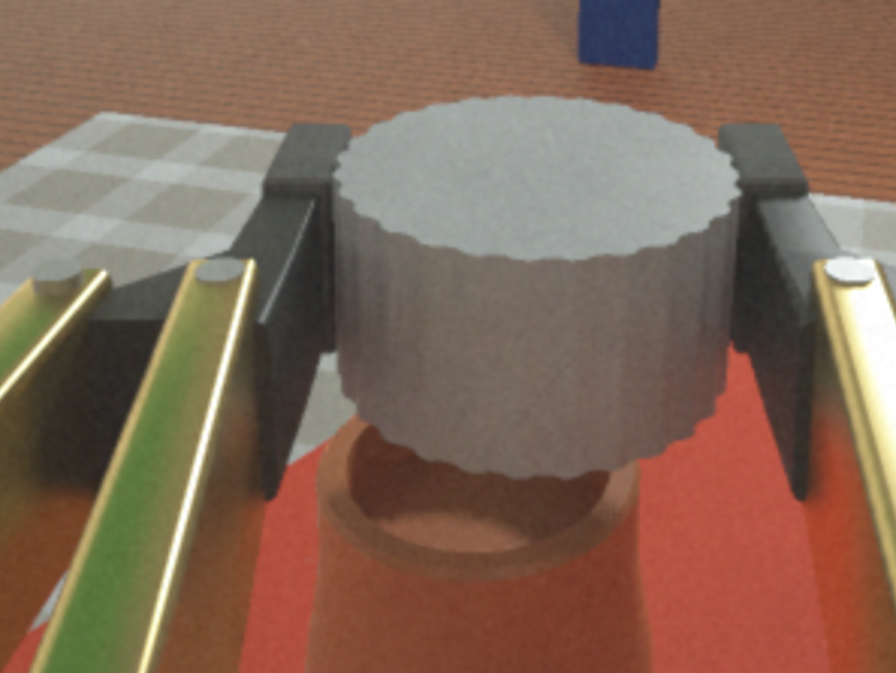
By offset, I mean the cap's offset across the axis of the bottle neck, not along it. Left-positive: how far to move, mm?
6 mm
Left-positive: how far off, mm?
-6 mm
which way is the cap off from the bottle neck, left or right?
right
